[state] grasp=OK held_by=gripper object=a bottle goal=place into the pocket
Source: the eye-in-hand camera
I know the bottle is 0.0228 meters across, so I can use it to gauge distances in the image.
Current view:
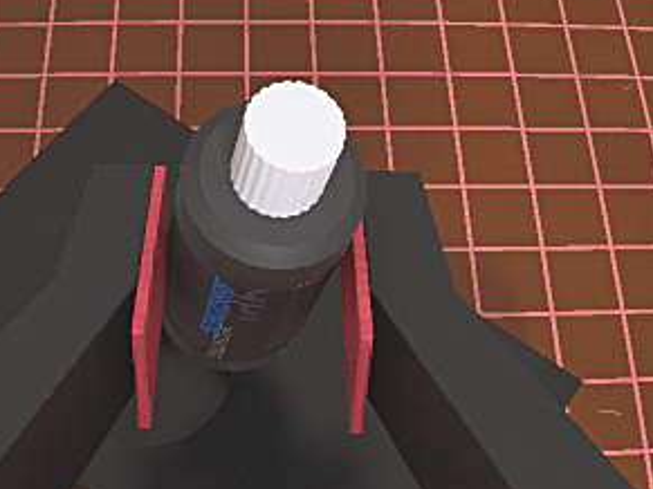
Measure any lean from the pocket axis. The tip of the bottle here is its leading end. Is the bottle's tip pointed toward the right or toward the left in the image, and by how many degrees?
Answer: Toward the left, 7°
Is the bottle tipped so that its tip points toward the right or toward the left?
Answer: Its tip points toward the left.
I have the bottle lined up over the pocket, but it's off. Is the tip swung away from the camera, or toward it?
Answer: Away from the camera.
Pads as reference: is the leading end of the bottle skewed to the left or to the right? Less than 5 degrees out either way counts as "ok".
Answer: left
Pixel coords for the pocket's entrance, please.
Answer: (146, 366)
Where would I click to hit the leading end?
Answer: (230, 303)
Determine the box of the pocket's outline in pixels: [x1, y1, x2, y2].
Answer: [63, 292, 230, 446]
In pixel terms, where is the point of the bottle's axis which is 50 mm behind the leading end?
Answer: (283, 158)
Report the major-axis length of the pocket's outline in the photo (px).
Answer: 168 px
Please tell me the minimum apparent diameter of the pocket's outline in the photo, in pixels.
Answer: 153 px
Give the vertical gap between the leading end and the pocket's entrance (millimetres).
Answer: 22.9 mm
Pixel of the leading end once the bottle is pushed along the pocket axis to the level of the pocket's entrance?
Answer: (231, 363)
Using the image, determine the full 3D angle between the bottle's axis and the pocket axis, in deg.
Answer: 10 degrees
